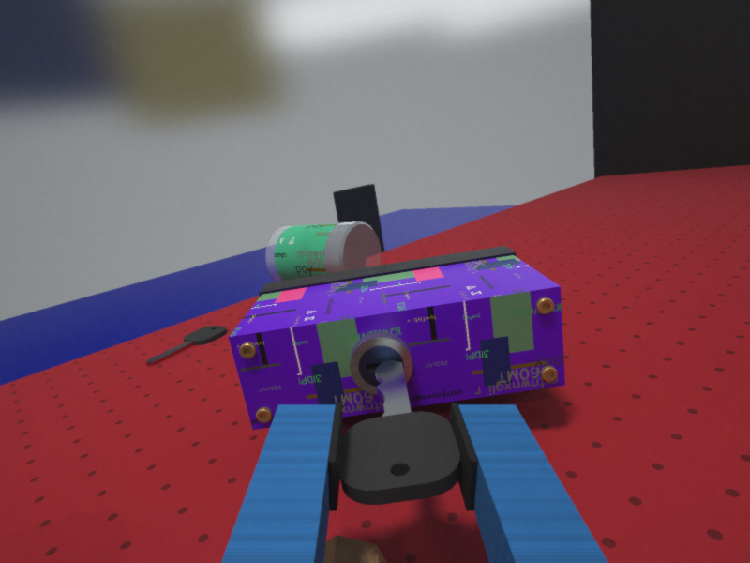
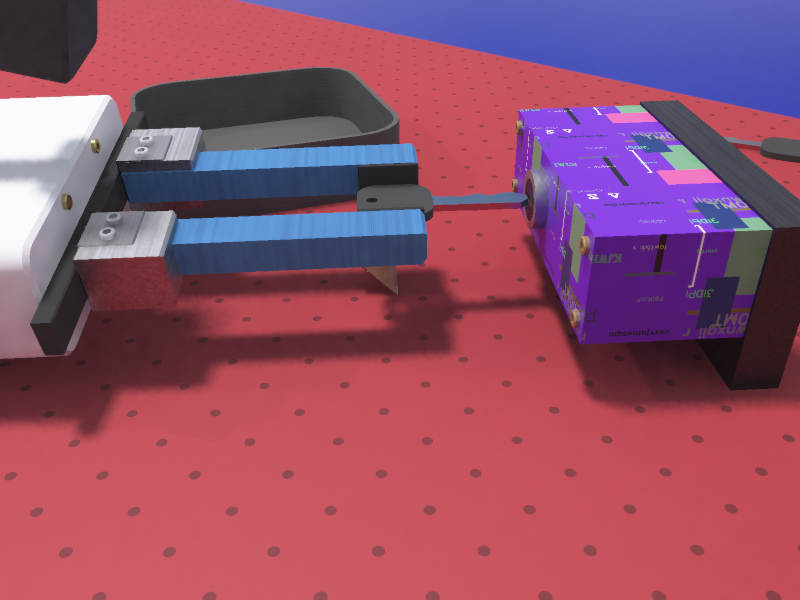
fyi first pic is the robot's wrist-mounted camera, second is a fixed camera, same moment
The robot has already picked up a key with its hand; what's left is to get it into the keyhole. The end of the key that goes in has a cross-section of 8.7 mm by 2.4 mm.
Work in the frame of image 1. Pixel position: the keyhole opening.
(381, 366)
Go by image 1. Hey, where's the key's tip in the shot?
(388, 364)
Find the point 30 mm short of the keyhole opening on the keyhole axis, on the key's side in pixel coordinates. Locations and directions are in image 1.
(384, 418)
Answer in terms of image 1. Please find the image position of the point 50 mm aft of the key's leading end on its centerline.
(399, 465)
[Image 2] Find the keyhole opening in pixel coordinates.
(529, 199)
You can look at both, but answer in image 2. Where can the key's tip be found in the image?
(527, 199)
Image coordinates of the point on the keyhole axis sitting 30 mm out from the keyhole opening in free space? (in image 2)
(443, 203)
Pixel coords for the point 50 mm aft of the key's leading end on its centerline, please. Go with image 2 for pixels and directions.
(382, 204)
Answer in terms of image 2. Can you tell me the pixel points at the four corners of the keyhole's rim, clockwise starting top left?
(526, 190), (532, 201), (531, 208), (526, 197)
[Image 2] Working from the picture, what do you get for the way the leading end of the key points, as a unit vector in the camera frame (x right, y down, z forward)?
[1.00, -0.04, 0.04]
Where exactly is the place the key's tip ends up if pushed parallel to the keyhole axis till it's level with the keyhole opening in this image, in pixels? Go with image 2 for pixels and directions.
(530, 199)
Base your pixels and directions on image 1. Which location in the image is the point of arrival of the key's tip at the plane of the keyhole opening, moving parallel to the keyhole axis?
(388, 362)
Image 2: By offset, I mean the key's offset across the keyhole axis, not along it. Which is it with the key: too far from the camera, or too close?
Too close to the camera, 2.8 mm.
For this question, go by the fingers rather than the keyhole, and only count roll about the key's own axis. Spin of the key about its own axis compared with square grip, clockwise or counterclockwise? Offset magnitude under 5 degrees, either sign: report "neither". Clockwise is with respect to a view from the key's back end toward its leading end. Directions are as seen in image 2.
Counterclockwise
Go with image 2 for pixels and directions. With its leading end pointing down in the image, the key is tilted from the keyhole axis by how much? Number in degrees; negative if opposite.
0
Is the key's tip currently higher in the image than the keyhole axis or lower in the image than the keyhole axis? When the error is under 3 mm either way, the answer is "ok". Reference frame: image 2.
ok
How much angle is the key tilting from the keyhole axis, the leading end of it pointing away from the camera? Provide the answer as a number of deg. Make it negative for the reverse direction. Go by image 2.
1
